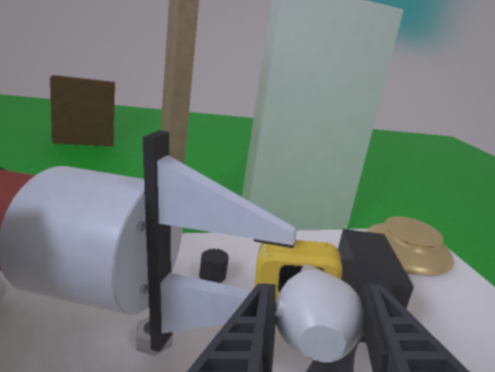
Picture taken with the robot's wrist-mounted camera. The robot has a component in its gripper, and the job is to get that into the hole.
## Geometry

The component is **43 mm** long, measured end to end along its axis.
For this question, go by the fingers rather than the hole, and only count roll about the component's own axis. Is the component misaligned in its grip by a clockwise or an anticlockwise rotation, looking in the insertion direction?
Clockwise
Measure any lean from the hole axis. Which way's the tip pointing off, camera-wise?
Away from the camera.
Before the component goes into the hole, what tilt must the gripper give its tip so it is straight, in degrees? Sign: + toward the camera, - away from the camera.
+4°
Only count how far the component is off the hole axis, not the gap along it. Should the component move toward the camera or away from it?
away
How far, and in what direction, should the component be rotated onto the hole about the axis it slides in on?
20 degrees counterclockwise
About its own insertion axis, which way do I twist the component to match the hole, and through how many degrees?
Counterclockwise, through 20 degrees.
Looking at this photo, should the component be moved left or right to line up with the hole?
It should be moved left.
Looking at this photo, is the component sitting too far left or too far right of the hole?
It's sitting too far right.
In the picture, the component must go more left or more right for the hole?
More left
